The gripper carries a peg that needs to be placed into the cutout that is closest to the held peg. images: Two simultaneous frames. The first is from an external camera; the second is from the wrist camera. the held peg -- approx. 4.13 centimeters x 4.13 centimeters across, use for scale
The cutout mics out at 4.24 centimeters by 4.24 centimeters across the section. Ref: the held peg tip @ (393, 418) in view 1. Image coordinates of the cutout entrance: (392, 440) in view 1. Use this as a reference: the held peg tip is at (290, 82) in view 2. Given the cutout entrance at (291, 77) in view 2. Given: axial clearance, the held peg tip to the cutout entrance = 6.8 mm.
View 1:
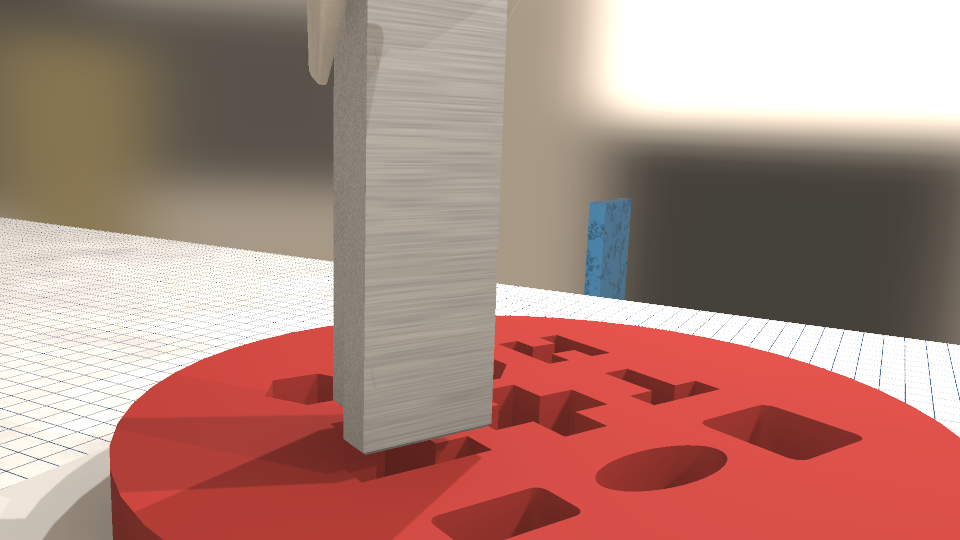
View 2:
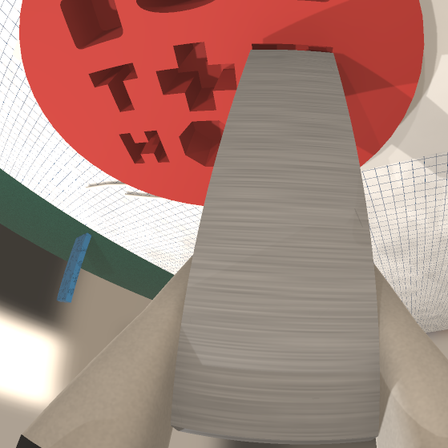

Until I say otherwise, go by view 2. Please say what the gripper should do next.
It's lined up and straight, so slide it straight in.
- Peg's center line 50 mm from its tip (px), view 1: (395, 250)
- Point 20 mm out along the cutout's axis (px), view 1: (393, 375)
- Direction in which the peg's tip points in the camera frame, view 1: [-0.03, 0.98, 0.17]
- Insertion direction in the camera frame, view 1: [-0.04, 0.98, 0.17]
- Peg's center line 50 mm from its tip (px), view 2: (288, 140)
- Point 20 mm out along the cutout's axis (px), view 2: (290, 95)
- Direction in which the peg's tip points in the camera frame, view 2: [0.05, -0.88, 0.47]
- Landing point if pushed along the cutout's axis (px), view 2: (291, 77)
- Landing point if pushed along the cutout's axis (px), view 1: (392, 440)
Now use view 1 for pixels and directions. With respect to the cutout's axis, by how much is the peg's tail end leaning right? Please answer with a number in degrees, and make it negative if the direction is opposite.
0
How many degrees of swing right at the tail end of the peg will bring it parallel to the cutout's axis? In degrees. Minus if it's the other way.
0
